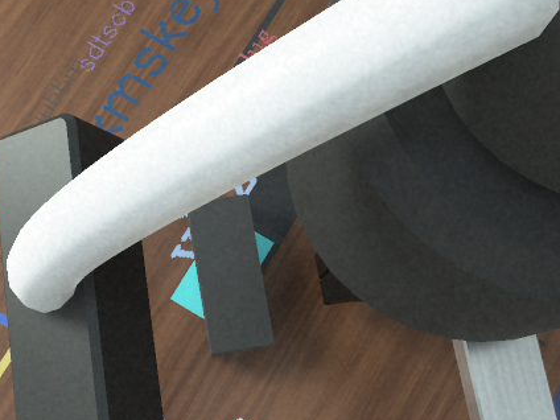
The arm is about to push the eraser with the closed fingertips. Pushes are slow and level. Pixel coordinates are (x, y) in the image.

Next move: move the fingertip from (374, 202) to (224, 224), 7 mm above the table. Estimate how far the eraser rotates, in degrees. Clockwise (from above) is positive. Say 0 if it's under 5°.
-27

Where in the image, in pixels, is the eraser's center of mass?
(229, 275)

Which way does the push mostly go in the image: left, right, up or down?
left
